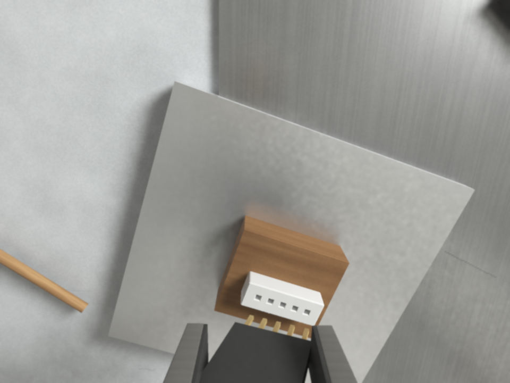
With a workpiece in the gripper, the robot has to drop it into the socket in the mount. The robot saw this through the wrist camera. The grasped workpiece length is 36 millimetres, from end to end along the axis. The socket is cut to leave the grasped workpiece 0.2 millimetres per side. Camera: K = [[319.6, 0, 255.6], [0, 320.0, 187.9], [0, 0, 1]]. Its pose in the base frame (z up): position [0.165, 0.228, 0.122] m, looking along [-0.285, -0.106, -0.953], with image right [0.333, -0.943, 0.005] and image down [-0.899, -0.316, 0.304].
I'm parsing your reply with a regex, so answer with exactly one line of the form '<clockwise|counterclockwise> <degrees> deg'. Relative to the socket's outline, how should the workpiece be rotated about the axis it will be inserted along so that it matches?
clockwise 18 deg
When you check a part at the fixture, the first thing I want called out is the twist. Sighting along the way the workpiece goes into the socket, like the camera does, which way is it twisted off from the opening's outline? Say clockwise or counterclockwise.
counterclockwise
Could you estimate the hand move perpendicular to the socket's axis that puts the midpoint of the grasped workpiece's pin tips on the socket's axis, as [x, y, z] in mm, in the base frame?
[0.5, -2.3, 0.0]
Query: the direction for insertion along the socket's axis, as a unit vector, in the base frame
[0.00, 0.00, -1.00]
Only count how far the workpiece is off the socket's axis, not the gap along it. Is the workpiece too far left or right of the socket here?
left
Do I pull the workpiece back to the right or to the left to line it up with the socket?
right
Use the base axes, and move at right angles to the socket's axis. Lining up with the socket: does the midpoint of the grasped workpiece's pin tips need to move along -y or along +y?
-y
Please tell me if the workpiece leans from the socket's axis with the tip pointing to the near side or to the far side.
Far side
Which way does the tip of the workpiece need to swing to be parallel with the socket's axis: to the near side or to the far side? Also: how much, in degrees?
8° to the near side
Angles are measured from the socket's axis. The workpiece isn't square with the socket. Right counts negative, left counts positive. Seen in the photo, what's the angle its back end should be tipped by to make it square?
-18°
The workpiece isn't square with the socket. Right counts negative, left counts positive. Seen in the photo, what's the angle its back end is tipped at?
18°
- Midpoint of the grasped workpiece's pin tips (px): x=278, y=323
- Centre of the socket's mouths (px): x=282, y=305
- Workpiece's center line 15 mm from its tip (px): x=266, y=351
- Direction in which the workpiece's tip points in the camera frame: [0.32, -0.19, 0.93]
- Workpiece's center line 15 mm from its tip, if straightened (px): x=281, y=357
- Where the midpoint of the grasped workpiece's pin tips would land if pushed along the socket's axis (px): x=276, y=304
